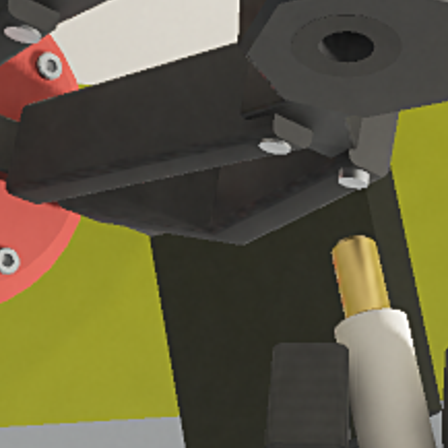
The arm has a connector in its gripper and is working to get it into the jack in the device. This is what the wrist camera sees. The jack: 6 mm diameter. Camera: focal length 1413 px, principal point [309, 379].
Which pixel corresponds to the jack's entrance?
[346, 46]

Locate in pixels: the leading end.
[352, 242]

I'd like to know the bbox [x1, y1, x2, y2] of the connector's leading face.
[337, 235, 367, 250]

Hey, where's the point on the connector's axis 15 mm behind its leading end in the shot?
[377, 355]

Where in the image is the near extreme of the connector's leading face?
[352, 235]

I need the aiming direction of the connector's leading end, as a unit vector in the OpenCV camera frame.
[-0.19, -0.92, 0.34]

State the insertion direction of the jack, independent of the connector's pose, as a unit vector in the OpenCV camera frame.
[0.02, -0.94, 0.34]

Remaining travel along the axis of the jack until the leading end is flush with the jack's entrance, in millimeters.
11.3 mm

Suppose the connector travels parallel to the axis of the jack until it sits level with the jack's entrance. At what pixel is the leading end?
[353, 161]

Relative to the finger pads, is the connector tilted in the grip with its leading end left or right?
left

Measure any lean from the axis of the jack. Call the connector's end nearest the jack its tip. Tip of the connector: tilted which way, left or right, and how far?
12° to the left

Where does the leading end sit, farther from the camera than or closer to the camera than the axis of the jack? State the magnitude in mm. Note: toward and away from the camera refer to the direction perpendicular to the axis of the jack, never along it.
25.4 mm farther

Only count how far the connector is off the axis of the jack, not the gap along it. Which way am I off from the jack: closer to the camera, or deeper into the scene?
Deeper into the scene.
